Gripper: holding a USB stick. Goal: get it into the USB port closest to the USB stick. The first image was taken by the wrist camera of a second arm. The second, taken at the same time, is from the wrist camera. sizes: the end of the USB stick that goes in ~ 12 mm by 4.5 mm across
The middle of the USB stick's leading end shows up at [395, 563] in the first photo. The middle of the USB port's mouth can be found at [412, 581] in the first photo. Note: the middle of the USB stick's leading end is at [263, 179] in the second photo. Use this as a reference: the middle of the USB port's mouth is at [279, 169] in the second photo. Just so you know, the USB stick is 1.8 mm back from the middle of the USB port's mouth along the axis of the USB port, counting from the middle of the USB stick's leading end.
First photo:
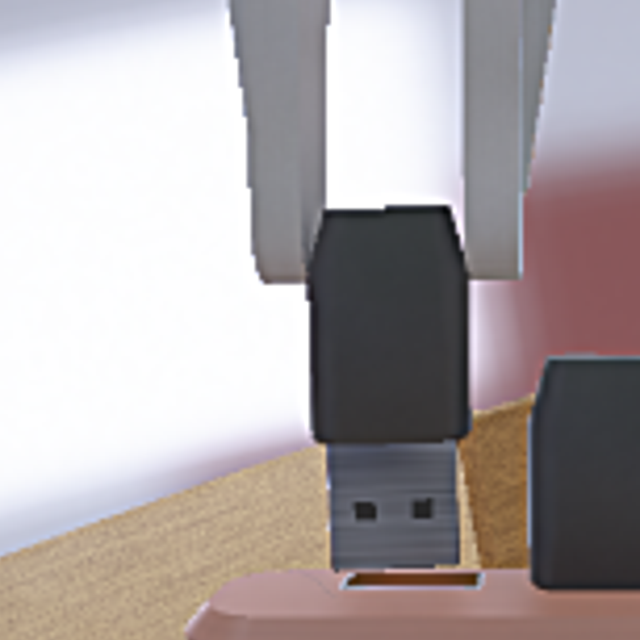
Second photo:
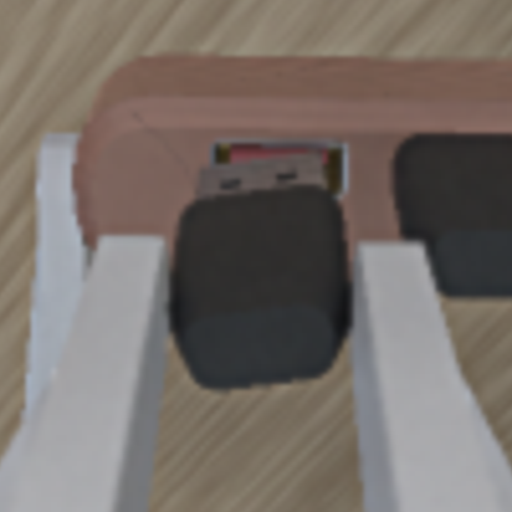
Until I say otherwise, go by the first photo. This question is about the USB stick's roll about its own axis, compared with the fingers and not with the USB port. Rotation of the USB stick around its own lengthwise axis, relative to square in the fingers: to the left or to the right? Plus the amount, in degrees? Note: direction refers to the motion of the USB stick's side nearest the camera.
10 deg right
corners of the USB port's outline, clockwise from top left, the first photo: [352, 573], [481, 574], [477, 589], [342, 588]
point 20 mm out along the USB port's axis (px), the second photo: [279, 258]
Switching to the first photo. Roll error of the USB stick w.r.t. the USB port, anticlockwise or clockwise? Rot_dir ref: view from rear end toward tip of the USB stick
anticlockwise
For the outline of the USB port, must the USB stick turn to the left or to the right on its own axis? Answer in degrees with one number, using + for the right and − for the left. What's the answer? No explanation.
-9
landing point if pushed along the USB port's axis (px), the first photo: [396, 582]
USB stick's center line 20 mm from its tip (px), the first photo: [389, 350]
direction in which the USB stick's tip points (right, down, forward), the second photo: [-0.05, -0.31, 0.95]
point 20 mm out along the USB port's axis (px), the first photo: [406, 369]
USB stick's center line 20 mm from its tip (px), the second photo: [261, 271]
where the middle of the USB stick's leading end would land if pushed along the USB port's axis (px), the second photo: [263, 172]
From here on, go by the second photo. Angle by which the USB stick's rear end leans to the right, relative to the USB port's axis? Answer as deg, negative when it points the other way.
0
